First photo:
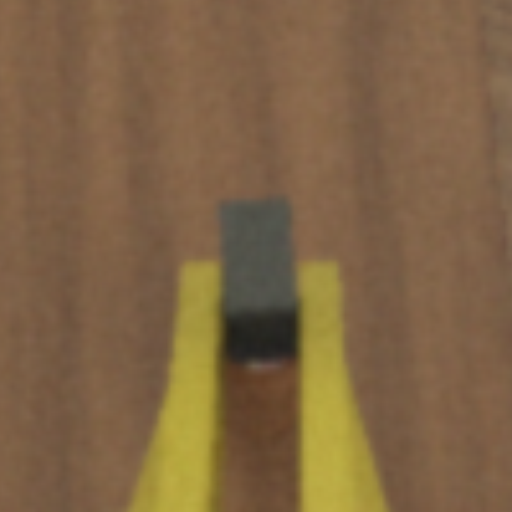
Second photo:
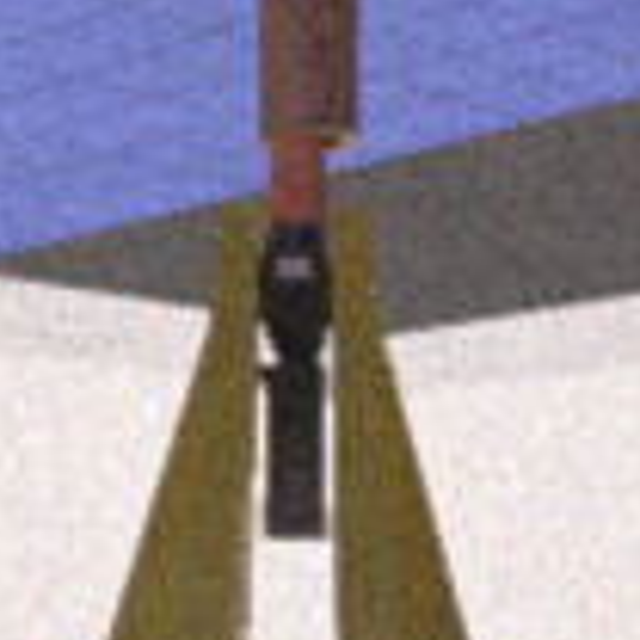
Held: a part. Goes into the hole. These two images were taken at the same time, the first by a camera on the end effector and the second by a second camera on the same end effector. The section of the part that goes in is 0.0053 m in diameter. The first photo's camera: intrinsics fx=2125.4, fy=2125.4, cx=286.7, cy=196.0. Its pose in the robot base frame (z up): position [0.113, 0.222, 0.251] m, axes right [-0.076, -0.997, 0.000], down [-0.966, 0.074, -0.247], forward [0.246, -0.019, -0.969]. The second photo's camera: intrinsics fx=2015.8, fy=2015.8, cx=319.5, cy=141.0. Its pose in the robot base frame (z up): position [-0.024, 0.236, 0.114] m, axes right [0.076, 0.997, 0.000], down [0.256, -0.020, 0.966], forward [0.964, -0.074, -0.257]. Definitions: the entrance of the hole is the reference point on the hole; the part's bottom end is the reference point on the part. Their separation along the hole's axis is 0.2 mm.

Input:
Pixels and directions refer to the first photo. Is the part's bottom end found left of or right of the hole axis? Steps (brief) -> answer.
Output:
Leading end at (262, 340), hole at (251, 331)
Gap along the axis ≈ 0.2 mm
Pushed straight in, it lands at (263, 340)
Its miss has a component of 11.8 px right
Scale that way ≈ 11.53 px/mm
Offset = 11.8 / 11.53 = 1.0 mm
Answer: Right
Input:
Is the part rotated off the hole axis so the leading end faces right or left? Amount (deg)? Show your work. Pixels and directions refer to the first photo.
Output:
Leading end at (262, 340)
30 mm back along its center line: (258, 266)
If it were straight, that would be at (258, 266)
The difference has a component of 0.0 px left
At about 13.71 px/mm, that's 0.0 / 13.71 = 0.0 mm
Its back end leans asin(0.0 / 30) = 0° that way
Answer: 0°
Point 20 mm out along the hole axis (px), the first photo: (247, 284)
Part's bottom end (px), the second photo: (297, 142)
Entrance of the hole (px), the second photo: (308, 142)
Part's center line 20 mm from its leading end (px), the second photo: (296, 369)
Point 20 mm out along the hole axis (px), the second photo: (308, 368)
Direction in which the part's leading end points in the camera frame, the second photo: [0.00, -0.97, 0.26]
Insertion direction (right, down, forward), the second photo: [0.00, -0.97, 0.26]
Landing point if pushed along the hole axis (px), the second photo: (297, 140)
